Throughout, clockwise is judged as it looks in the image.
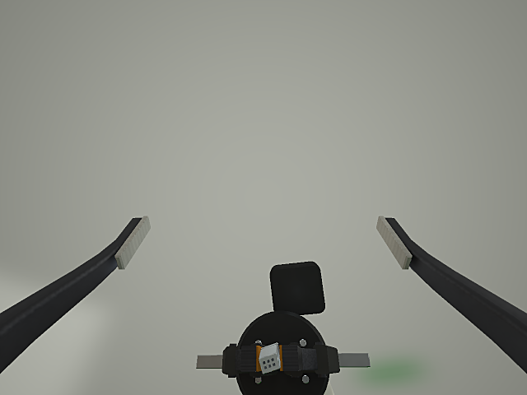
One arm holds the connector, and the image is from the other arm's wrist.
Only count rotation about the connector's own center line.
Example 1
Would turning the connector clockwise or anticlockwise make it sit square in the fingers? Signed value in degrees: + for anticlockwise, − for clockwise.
-16
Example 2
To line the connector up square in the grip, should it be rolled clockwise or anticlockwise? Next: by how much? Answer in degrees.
clockwise, 16 degrees
